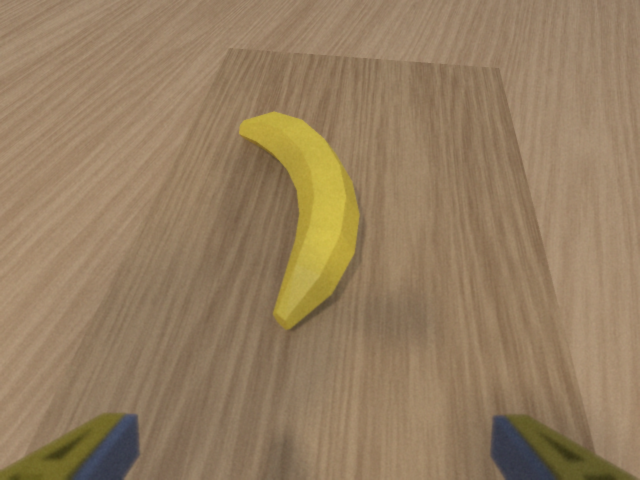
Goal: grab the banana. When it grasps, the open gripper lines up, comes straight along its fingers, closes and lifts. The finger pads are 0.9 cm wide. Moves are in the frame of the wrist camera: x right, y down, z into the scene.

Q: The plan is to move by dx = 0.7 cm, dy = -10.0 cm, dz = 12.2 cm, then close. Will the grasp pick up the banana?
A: No
